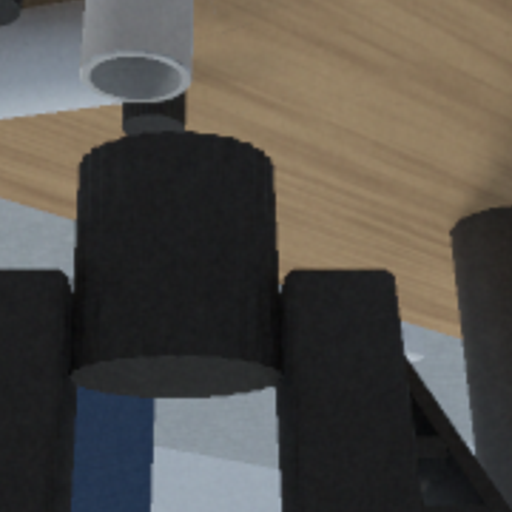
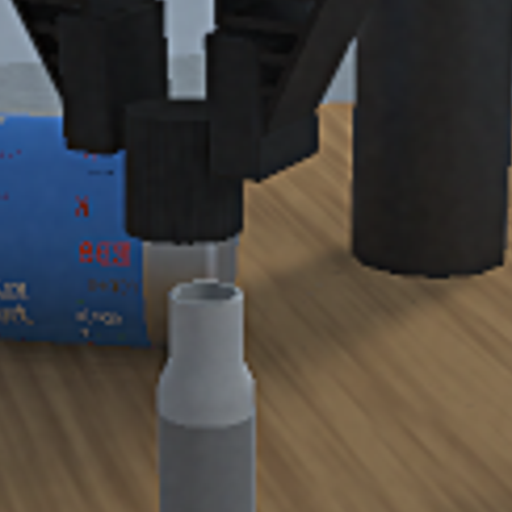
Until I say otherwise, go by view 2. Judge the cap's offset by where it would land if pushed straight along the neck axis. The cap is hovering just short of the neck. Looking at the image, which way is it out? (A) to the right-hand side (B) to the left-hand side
B

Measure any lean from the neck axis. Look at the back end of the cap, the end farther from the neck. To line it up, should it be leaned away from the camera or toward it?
Toward it

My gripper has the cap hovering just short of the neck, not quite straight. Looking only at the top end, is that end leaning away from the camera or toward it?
Away from the camera.

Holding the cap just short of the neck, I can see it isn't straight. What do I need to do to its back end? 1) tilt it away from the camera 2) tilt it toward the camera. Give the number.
2

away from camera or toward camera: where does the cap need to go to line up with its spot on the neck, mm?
toward camera, 2 mm

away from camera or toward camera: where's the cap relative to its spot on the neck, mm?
away from camera, 2 mm
